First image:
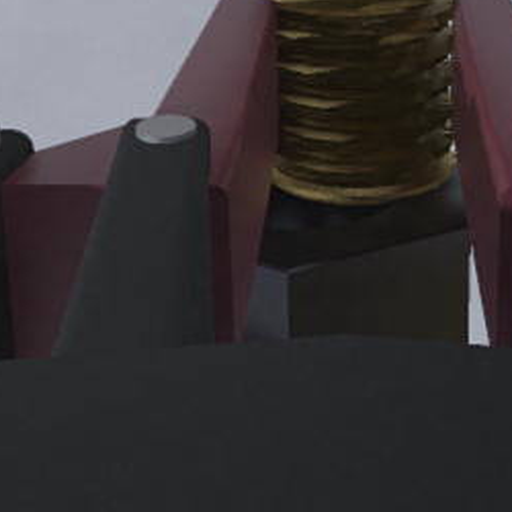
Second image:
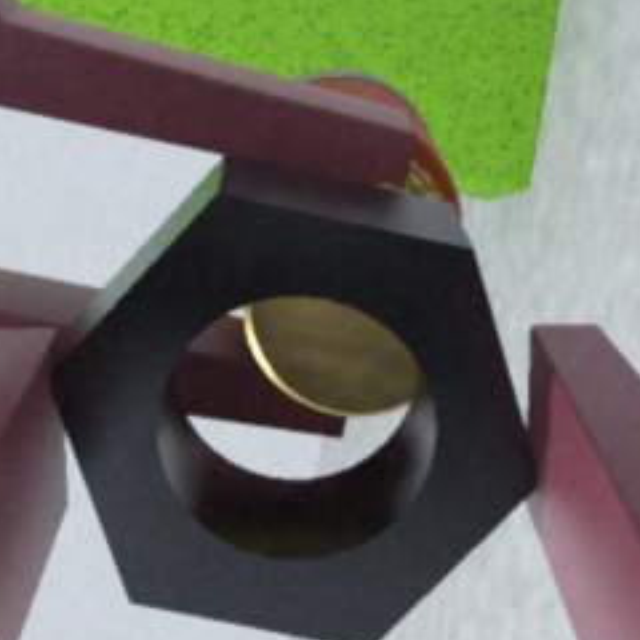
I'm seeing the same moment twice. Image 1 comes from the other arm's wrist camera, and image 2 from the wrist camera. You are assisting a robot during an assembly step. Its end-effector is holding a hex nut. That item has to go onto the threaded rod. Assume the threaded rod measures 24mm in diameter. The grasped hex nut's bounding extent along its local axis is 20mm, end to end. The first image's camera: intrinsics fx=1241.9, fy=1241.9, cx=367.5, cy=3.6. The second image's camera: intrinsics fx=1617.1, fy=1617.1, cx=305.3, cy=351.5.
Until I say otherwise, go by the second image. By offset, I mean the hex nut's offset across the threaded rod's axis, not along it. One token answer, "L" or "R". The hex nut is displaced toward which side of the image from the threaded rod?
L

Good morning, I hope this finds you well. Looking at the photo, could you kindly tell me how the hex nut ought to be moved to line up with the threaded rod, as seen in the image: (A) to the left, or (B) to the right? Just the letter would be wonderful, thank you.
B

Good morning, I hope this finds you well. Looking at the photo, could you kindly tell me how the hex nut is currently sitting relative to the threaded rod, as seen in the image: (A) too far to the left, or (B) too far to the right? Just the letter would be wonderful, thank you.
A

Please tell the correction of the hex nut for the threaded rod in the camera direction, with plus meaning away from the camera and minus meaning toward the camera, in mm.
-5.2 mm

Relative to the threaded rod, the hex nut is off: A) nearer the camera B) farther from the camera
B

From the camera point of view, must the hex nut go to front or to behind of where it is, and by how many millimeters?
To front, 5.2 mm
